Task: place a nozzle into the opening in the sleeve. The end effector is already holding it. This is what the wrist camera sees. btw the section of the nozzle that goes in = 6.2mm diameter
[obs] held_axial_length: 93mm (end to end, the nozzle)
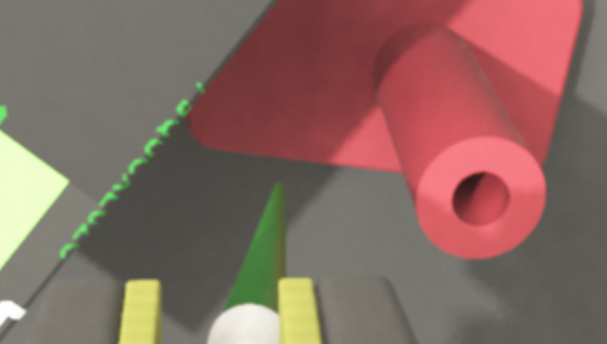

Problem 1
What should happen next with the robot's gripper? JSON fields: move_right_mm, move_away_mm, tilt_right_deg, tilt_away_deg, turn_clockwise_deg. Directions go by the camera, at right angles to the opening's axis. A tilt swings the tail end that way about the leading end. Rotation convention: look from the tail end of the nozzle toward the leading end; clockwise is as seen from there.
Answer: {"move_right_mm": 22.1, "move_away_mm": 9.4, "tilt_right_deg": 3, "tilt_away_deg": 7, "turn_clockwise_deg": 0}
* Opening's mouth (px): [480, 199]
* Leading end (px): [279, 188]
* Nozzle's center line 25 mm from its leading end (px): [267, 253]
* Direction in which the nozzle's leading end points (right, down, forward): [0.08, -0.39, 0.92]
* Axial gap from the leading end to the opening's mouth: 1.8 mm
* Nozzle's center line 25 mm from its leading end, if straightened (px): [290, 274]
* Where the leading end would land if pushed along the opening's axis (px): [279, 182]
